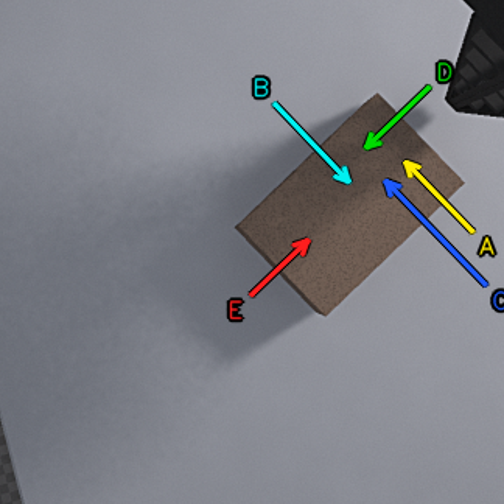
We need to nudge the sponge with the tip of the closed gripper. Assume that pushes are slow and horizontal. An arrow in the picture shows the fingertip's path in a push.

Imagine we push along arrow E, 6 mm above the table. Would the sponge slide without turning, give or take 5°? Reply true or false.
true
